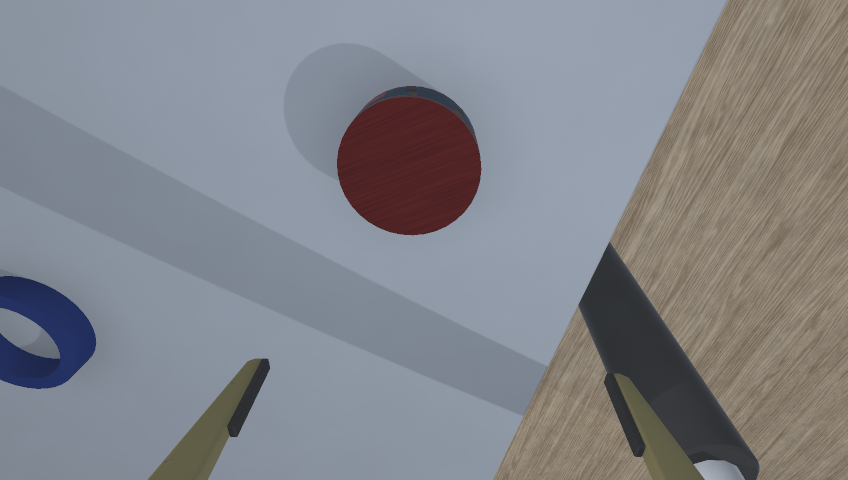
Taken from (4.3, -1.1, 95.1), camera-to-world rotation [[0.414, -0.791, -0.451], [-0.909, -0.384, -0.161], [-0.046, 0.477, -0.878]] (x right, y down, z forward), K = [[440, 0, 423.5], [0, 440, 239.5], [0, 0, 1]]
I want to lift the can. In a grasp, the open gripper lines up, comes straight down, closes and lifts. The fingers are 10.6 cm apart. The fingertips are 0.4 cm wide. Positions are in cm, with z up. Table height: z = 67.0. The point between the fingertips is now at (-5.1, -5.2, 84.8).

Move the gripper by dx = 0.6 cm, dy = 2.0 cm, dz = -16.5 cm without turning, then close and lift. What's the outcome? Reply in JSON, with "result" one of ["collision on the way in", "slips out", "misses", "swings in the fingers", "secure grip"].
{"result": "secure grip"}

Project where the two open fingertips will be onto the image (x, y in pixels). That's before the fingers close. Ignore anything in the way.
(333, 158) and (500, 163)

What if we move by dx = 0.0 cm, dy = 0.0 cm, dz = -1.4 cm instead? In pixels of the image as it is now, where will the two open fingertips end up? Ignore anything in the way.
(284, 333) and (591, 345)
